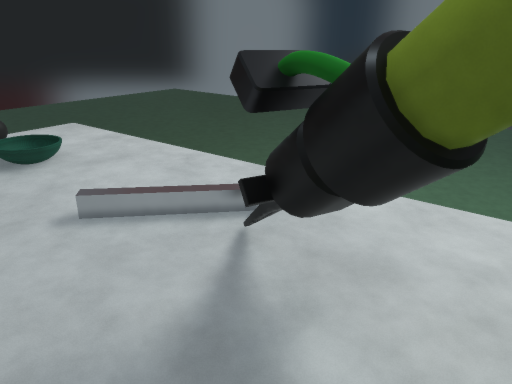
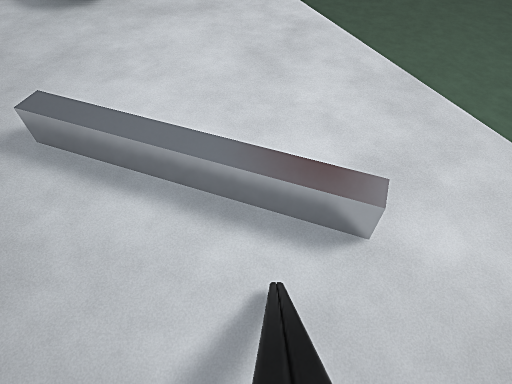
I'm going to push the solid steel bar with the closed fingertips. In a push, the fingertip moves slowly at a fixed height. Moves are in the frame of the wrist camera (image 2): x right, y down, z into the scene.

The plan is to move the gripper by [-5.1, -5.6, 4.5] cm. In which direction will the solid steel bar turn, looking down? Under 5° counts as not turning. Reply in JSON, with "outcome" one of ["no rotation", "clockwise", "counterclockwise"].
{"outcome": "no rotation"}

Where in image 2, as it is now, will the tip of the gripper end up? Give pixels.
[181, 163]

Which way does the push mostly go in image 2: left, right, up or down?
up

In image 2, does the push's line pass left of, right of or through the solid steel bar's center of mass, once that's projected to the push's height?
Through it

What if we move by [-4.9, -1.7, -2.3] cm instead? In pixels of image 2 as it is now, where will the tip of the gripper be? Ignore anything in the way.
[142, 257]

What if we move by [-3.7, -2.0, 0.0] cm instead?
[188, 240]

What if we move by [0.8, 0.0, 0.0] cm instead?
[296, 286]
